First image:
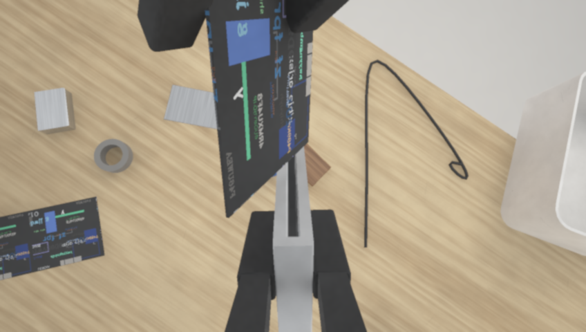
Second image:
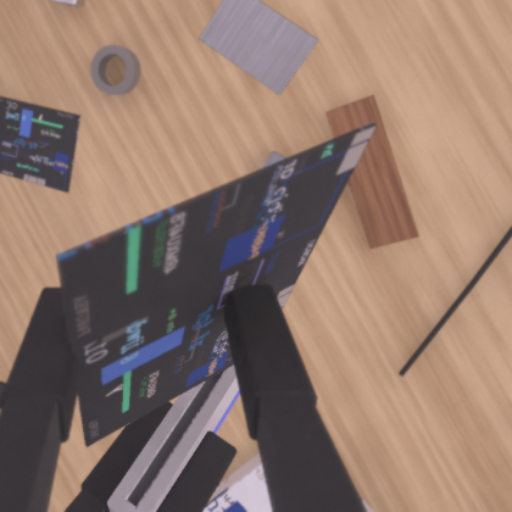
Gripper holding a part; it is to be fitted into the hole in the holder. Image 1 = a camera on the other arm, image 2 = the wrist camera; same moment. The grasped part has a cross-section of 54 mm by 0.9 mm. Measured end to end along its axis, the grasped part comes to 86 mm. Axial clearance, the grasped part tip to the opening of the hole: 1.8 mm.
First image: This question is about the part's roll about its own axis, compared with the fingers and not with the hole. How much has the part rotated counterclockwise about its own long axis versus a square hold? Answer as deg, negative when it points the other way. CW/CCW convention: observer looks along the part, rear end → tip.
+29
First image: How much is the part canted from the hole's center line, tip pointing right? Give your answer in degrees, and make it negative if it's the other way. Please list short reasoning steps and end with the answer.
Tip at [276, 172]
30 mm back along its center line: [275, 77]
If it were straight, that would be at [271, 78]
The difference has a component of 3.9 px right
At about 3.63 px/mm, that's 3.9 / 3.63 = 1.1 mm
Its rear end leans asin(1.1 / 30) = 2° that way, so its tip points left
Answer: -2
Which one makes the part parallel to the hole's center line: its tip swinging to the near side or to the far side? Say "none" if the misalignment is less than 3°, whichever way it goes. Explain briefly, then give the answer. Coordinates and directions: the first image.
Tip at [276, 172]
30 mm back along its center line: [275, 77]
If it were straight, that would be at [271, 78]
The difference has a component of 1.1 px to the far side
At about 0.92 px/mm, that's 1.1 / 0.92 = 1.2 mm
Its rear end leans asin(1.2 / 30) = 2° that way, so its tip points to the near side
Answer: none
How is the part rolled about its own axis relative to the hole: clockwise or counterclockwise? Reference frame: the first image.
Clockwise
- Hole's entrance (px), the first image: [291, 176]
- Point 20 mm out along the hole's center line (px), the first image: [290, 118]
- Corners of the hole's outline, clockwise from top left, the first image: [287, 139], [294, 139], [298, 235], [287, 235]
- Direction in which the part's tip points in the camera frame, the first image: [-0.02, 0.89, 0.46]
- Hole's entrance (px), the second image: [194, 406]
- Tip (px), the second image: [178, 394]
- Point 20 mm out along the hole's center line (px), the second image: [200, 379]
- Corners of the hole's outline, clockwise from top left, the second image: [242, 324], [250, 329], [136, 506], [126, 499]
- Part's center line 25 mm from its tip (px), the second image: [189, 356]
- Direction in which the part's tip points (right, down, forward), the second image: [-0.07, 0.60, 0.80]
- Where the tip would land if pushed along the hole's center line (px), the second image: [178, 396]
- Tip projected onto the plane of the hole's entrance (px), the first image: [276, 176]
